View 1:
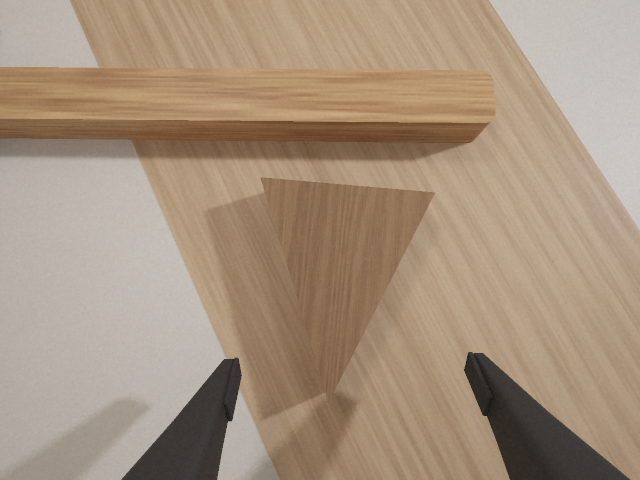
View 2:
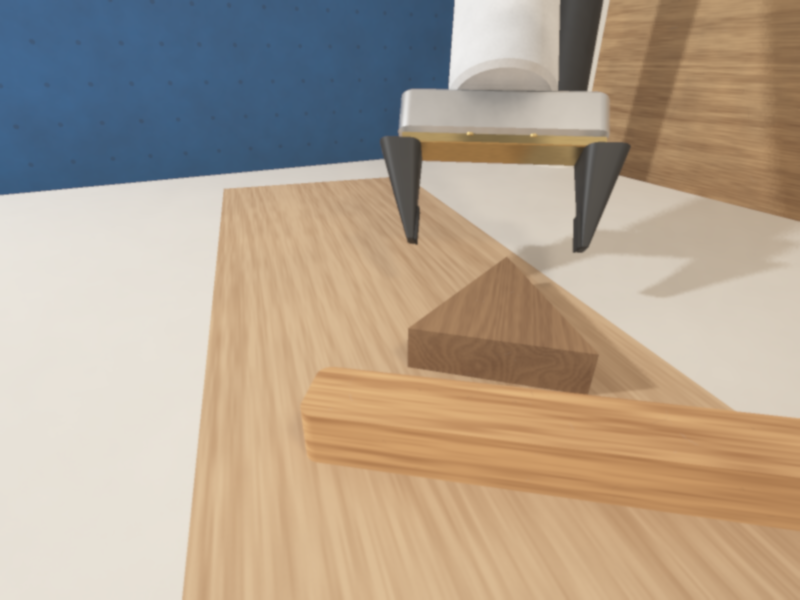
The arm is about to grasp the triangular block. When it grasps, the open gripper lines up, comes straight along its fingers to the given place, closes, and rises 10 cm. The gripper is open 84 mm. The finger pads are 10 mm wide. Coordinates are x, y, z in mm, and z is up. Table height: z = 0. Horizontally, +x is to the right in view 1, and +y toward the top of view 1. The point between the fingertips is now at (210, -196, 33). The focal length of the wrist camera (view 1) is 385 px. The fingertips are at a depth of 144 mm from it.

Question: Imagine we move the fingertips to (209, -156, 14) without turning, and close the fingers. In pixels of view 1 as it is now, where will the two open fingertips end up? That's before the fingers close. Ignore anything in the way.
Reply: (248, 262) and (439, 258)

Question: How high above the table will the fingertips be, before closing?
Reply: 14 mm

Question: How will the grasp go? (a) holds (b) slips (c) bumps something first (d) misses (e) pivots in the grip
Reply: a

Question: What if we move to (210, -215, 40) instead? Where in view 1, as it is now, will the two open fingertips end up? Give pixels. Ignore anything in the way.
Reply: (234, 424) and (475, 419)

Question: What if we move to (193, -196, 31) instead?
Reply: (194, 365) and (416, 360)

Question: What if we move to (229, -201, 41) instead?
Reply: (288, 382) and (528, 376)

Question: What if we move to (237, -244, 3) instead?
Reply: (312, 470) and (509, 466)
